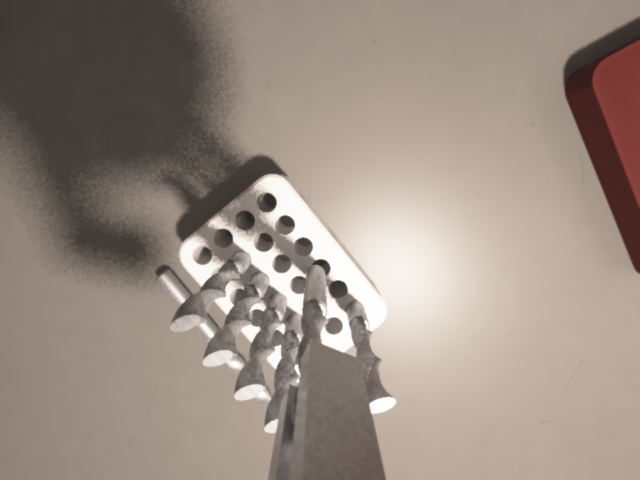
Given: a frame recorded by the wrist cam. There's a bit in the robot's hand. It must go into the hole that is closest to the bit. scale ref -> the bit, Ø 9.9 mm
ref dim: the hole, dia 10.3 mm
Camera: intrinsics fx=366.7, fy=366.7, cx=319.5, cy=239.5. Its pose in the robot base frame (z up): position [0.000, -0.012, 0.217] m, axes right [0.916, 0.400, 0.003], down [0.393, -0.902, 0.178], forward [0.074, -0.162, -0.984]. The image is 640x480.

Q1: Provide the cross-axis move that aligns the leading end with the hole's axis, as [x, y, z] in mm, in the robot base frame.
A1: [1.9, 2.8, 0.0]
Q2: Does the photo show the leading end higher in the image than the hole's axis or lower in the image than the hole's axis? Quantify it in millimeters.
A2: Lower, 2 mm
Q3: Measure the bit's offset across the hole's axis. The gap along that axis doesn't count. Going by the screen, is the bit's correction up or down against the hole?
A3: The correction is up on the screen.
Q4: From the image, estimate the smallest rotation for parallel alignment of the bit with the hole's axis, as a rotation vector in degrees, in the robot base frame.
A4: [-1, -1, 0]
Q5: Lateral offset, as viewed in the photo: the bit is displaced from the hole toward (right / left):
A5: Left
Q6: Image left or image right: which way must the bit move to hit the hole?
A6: Image right
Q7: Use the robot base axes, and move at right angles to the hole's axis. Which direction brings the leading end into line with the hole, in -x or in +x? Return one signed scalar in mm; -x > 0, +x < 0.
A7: -2
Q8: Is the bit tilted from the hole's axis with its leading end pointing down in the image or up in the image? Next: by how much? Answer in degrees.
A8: Up, 2°
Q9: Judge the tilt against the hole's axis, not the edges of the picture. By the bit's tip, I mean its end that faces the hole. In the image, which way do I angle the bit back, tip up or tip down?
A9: Tip down
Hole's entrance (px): (321, 268)
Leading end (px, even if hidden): (315, 273)
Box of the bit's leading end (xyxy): [307, 266, 323, 281]
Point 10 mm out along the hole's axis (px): (321, 273)
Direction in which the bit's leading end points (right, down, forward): [-0.01, -0.21, 0.98]
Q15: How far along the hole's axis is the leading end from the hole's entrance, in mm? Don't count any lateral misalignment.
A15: Can't tell exactly from nearly end-on: about 0 to 13 mm. A side view would settle it.
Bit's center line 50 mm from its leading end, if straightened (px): (314, 309)
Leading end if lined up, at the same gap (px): (321, 270)
